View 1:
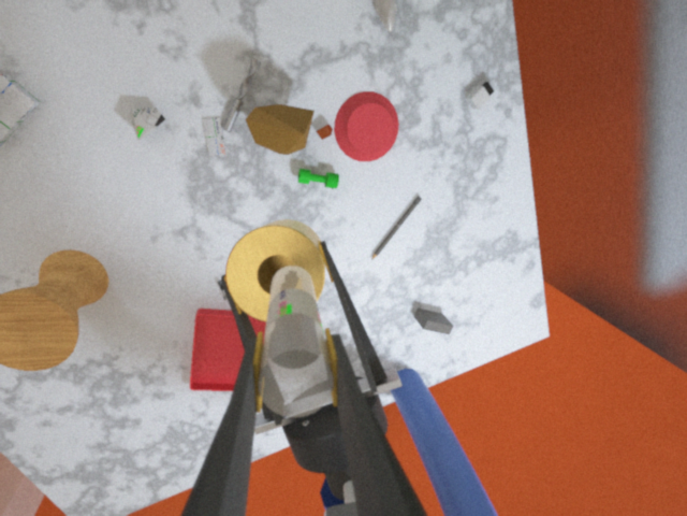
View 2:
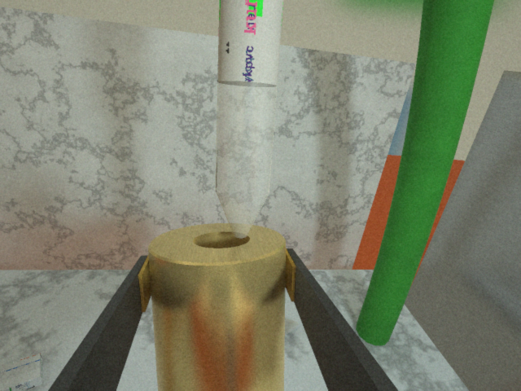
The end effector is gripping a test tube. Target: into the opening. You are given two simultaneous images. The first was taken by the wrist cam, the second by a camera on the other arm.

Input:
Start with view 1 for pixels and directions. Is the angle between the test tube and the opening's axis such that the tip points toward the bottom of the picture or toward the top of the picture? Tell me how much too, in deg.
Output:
up, 5°
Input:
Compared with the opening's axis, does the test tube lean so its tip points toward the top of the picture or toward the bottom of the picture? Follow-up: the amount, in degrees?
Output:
up, 5°
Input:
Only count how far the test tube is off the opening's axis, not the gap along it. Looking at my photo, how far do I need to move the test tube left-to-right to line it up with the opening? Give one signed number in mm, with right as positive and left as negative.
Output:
-8.9 mm
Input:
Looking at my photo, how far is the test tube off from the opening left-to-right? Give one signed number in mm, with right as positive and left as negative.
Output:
+8.9 mm
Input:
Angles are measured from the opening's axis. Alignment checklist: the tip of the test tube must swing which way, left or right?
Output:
right
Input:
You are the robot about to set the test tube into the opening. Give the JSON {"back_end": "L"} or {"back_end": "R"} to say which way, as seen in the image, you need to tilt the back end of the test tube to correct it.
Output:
{"back_end": "L"}
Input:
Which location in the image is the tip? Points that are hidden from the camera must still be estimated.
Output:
[291, 276]
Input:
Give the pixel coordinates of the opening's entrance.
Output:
[278, 275]
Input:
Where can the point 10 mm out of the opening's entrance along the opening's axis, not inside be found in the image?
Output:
[276, 278]
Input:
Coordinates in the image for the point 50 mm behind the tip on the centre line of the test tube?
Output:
[292, 301]
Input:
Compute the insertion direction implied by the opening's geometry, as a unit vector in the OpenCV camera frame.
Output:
[-0.04, -0.15, 0.99]
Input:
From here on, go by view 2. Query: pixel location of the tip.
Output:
[240, 235]
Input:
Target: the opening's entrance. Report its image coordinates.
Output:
[221, 239]
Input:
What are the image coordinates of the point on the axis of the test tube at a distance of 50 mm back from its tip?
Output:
[245, 124]
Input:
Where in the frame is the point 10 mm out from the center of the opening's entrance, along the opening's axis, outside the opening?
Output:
[221, 218]
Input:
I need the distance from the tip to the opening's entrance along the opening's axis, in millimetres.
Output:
2.2 mm
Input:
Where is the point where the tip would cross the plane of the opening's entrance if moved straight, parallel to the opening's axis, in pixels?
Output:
[240, 240]
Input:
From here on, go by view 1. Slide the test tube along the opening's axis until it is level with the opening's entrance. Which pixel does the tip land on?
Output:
[292, 275]
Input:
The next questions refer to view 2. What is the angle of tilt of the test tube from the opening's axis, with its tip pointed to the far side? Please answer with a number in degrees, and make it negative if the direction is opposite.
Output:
6
